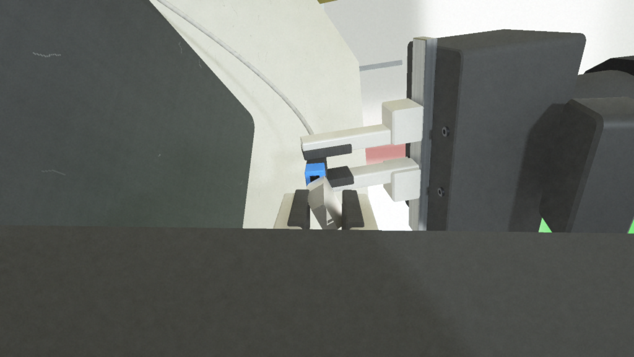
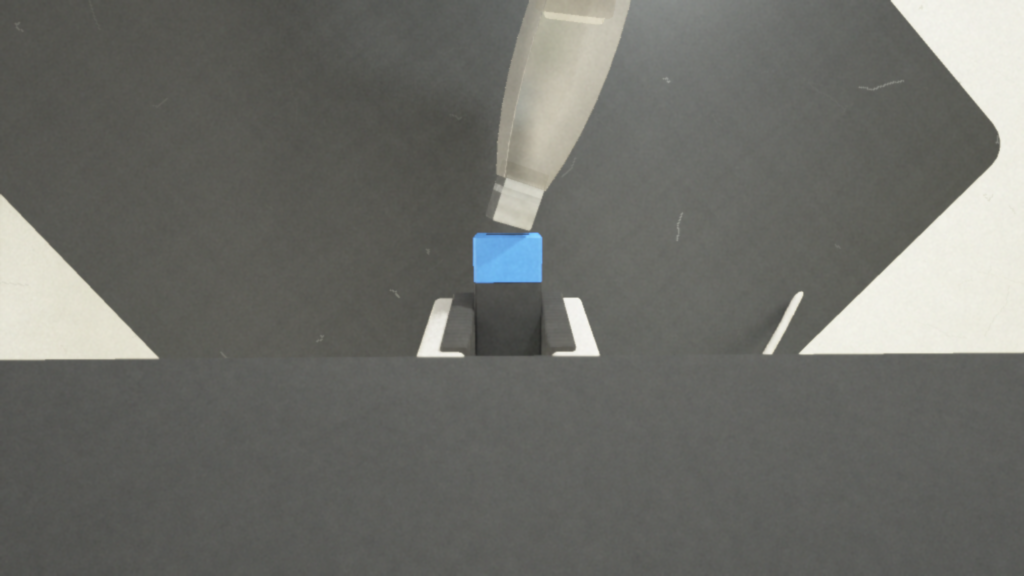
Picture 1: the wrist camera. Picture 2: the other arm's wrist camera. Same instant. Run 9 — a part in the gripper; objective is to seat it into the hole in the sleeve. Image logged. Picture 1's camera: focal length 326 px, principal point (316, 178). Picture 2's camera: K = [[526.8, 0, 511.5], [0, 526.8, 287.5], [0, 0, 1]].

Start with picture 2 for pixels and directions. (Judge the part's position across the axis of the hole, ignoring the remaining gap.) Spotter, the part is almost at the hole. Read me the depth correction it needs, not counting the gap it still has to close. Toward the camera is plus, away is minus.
-5 mm
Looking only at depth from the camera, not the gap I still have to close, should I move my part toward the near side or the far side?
Toward the far side.
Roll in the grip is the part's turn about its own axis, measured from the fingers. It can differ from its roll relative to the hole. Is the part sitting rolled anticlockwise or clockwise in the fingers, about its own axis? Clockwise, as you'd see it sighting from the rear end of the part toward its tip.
Anticlockwise
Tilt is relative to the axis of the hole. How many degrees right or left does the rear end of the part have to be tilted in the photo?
18.7° left.
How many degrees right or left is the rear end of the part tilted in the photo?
18.7° right.
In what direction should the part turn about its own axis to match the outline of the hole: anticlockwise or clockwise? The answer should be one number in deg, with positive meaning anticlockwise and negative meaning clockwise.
-24.0
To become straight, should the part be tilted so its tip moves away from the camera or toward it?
It should be tilted so its tip moves toward the camera.
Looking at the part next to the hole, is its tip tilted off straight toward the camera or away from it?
Its tip is tilted off away from the camera.
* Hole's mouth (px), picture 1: (315, 183)
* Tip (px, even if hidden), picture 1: (325, 185)
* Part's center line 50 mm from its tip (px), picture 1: (325, 210)
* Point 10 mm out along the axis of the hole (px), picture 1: (314, 193)
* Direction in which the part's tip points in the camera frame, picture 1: [0.03, -0.15, 0.99]
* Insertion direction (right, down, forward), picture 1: [0.05, -0.46, 0.89]
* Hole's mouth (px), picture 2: (507, 234)
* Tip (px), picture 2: (507, 223)
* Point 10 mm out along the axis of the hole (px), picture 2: (507, 184)
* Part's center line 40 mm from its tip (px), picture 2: (577, 10)
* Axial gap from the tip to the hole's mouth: 2 mm
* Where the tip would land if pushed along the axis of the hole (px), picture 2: (507, 236)
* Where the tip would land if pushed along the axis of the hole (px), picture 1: (325, 182)
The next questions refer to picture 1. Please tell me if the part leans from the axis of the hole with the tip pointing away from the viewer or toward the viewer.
Away
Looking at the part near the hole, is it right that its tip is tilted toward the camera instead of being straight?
No
